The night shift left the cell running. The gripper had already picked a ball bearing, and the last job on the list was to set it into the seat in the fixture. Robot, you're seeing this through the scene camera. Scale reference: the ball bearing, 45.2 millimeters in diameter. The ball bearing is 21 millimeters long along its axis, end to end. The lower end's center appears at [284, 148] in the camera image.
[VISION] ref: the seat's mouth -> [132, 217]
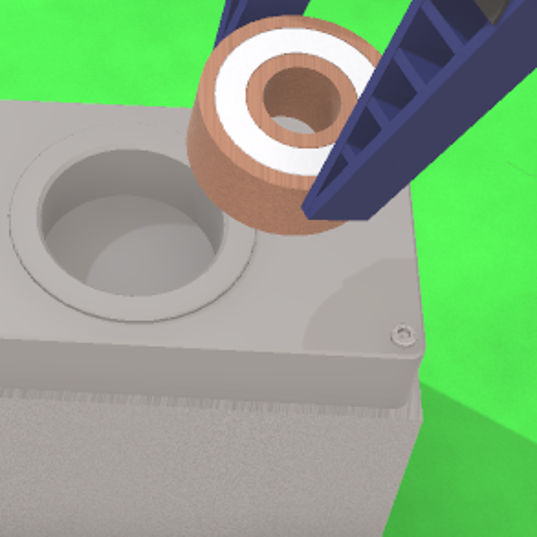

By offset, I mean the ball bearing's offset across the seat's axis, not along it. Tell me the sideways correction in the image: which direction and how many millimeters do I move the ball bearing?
Left, 33.5 mm
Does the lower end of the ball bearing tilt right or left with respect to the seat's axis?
left
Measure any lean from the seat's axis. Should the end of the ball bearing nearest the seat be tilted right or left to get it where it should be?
right
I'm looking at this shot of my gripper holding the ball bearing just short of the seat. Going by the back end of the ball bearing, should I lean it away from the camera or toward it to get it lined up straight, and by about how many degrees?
Away from the camera, 8°
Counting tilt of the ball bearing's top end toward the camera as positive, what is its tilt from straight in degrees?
8°
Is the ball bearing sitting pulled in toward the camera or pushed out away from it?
Pulled in toward the camera, 7.2 mm.
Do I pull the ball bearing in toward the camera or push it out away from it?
Push it out away from the camera, 7.2 mm.
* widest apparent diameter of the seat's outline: 184 px
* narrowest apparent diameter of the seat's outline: 145 px
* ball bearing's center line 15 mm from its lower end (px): [297, 113]
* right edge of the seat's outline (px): [223, 230]
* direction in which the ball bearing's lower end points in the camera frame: [-0.03, 0.48, 0.87]
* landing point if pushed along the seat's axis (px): [263, 259]
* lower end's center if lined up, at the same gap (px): [143, 105]
